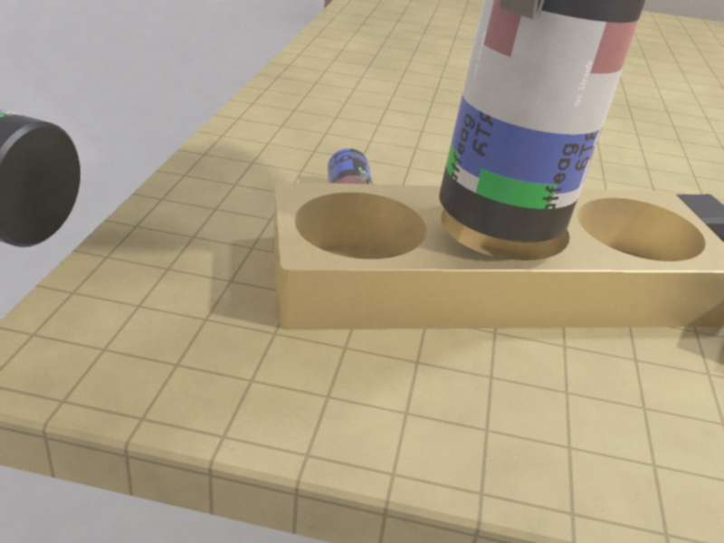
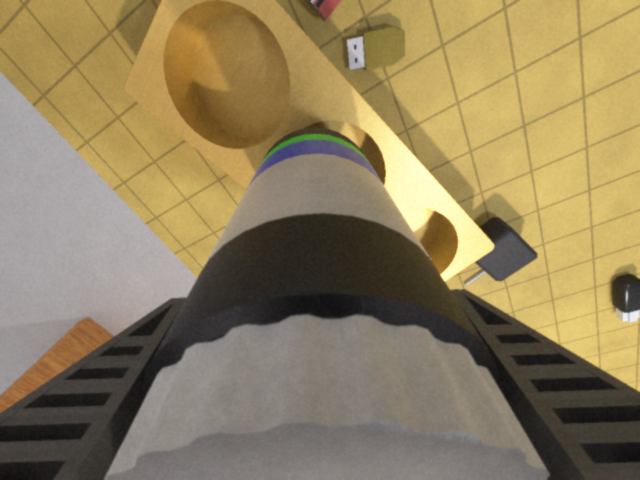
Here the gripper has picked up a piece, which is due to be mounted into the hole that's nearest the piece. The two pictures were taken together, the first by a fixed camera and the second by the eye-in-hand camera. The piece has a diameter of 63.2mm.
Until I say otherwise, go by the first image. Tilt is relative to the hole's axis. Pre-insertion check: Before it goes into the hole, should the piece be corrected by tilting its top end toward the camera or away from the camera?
Its top end should be tilted 2.7° toward the camera.
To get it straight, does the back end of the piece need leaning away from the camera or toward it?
Toward the camera
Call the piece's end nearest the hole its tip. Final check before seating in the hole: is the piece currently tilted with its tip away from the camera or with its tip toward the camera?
It is tilted with its tip 2.7° toward the camera.
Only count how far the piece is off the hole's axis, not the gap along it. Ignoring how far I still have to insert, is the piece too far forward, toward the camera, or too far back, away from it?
It's too far forward.
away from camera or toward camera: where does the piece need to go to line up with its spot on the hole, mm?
away from camera, 8.4 mm
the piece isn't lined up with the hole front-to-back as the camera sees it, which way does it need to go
back, away from the camera
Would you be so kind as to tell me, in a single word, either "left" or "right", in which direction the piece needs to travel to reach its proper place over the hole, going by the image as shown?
right
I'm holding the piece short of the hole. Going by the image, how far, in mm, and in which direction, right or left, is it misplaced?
2.8 mm, left
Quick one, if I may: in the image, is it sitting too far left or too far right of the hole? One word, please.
left
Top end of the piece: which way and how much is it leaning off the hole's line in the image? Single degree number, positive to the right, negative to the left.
3.0°
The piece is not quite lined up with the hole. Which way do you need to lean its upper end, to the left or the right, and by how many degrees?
To the left, 3.0°
